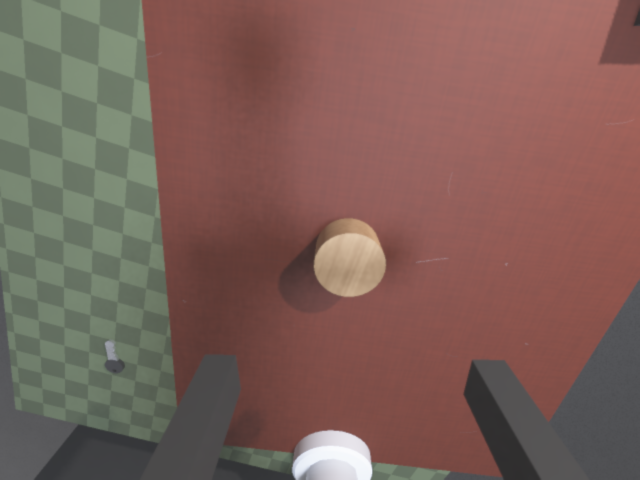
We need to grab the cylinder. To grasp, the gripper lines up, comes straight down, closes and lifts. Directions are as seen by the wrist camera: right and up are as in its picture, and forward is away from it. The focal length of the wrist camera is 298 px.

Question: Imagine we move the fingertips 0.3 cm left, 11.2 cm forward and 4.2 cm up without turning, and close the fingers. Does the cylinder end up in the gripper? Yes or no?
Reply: Yes
